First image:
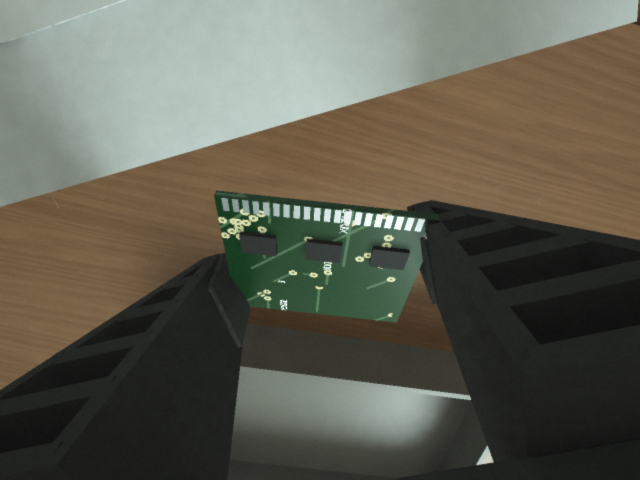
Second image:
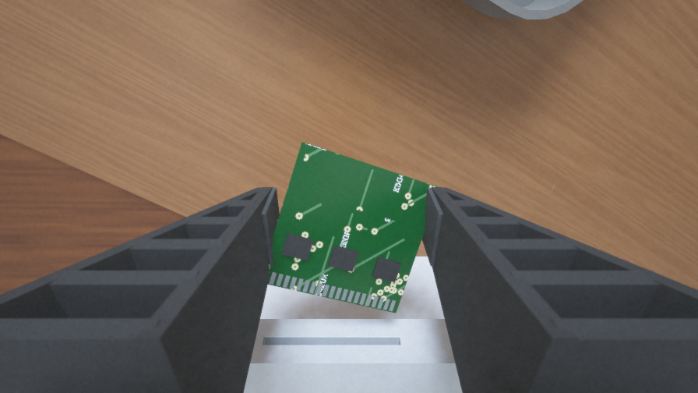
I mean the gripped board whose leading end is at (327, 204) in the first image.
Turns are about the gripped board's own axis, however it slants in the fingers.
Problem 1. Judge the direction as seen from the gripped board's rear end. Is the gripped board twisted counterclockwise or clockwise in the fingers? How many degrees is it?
11.6 degrees counterclockwise
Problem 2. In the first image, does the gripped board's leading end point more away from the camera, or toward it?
toward
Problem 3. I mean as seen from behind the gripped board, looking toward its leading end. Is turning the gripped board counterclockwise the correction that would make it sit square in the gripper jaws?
no
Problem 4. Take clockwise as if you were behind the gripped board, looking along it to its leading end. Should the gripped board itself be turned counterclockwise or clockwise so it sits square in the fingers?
clockwise
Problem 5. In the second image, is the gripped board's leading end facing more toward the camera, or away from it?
away
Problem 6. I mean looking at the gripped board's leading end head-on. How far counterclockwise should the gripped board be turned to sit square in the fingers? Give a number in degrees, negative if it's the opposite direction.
11.6
